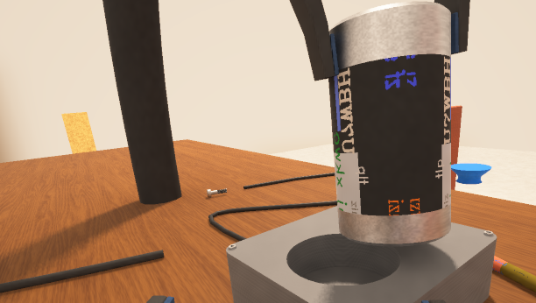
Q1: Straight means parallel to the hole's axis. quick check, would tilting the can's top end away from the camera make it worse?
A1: yes
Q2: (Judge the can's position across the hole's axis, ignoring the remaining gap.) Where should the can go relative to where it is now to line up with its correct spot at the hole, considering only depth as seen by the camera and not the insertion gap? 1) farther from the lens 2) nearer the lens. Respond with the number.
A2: 2
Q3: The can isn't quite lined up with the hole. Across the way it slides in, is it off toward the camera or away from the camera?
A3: away
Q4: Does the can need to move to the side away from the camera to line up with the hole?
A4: No
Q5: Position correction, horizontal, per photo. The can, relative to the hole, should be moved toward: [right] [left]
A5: Left
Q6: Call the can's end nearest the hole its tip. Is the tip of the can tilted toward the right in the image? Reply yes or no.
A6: yes
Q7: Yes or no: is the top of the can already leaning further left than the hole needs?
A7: yes
